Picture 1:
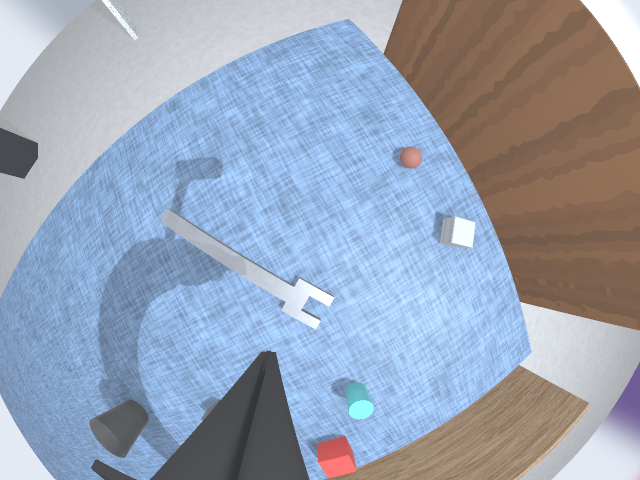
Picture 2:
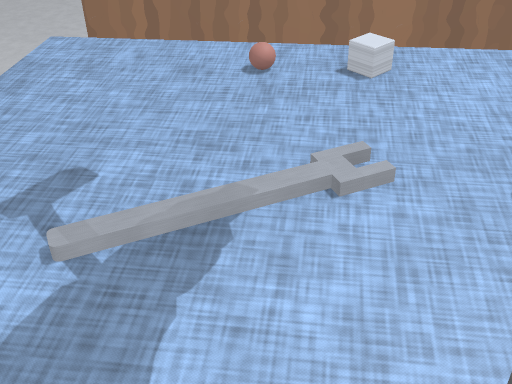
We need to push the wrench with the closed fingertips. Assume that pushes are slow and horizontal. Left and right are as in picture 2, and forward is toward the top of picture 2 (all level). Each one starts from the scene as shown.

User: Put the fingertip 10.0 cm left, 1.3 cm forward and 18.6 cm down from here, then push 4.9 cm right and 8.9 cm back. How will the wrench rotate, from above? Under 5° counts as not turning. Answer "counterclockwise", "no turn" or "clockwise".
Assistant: counterclockwise

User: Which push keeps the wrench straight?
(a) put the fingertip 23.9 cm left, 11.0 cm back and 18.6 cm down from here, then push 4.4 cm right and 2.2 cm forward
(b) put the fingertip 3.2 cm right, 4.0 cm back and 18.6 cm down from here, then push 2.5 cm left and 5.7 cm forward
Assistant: (a)

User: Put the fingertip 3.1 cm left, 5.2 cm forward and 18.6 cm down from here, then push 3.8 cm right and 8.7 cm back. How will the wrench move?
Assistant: It slides, and turns clockwise by about 25° (seen from above).

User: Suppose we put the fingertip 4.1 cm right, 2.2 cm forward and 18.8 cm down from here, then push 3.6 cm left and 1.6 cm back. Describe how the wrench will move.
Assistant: It slides along with almost no turn.

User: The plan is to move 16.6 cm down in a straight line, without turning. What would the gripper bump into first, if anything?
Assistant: Nothing

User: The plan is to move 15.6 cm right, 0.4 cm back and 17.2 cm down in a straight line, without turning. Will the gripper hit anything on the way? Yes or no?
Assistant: Yes

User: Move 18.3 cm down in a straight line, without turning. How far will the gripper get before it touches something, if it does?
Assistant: About 17.8 cm
